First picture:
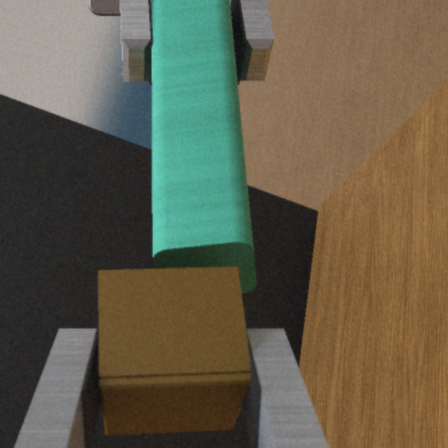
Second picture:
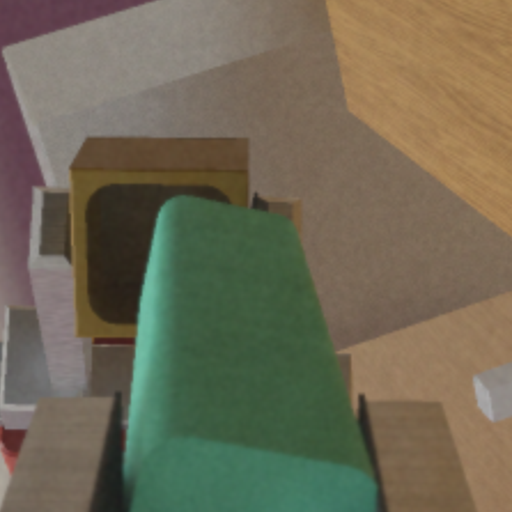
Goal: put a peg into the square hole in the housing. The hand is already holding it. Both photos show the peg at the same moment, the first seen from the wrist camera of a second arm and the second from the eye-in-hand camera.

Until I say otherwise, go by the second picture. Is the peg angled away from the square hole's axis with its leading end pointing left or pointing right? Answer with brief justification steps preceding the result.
Leading end at (218, 272)
50 mm back along its center line: (230, 404)
If it were straight, that would be at (210, 407)
The difference has a component of 19.6 px right
At about 9.03 px/mm, that's 19.6 / 9.03 = 2.2 mm
Its tail end leans asin(2.2 / 50) = 3° that way, so its leading end points left
Answer: Left
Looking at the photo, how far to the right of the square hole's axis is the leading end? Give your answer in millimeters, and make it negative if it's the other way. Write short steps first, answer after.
Leading end at (218, 272), square hole at (159, 256)
Gap along the axis ≈ 6.4 mm
Pushed straight in, it lands at (219, 260)
Its miss has a component of 59.9 px right
Scale that way ≈ 6.62 px/mm
Offset = 59.9 / 6.62 = 9.0 mm
Answer: +9.0
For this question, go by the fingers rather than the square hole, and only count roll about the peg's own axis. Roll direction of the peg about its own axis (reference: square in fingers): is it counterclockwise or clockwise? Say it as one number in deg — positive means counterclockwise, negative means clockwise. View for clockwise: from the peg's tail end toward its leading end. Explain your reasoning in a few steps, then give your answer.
Across its leading end, its midline runs from (149, 258) to (287, 286)
Square in the fingers, that would run from (148, 272) to (289, 272)
So it's rolled about 12° clockwise
Answer: -12
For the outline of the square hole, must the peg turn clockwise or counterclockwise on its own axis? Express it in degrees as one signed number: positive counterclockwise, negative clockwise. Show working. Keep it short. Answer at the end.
Across its leading end, its midline runs from (149, 258) to (287, 286)
Matched to the square hole, that would run from (148, 272) to (289, 272)
So it's rolled about 12° clockwise
Answer: +12
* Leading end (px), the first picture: (206, 272)
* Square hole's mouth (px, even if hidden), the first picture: (165, 301)
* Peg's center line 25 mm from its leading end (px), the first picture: (201, 181)
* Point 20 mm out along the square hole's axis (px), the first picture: (160, 223)
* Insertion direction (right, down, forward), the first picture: [0.06, 0.87, -0.48]
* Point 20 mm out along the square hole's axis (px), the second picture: (150, 297)
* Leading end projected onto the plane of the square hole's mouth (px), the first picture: (209, 298)
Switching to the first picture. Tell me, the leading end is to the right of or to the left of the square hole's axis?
Right
